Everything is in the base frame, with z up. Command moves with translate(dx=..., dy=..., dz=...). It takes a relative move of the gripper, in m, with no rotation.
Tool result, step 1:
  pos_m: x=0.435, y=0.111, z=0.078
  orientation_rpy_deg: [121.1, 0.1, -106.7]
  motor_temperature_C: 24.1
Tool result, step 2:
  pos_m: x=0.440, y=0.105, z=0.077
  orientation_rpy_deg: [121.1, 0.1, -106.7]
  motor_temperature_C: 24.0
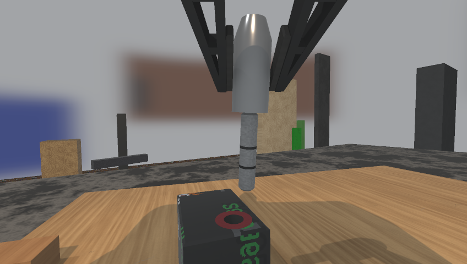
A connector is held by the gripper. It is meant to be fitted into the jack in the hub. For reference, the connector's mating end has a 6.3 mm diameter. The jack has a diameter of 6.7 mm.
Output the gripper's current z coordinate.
0.077
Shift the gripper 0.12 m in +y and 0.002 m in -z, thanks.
translate(dx=0.000, dy=0.120, dz=-0.002)
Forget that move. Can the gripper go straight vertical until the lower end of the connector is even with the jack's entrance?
translate(dx=0.000, dy=0.000, dz=-0.006)
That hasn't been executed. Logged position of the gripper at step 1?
x=0.435, y=0.111, z=0.078
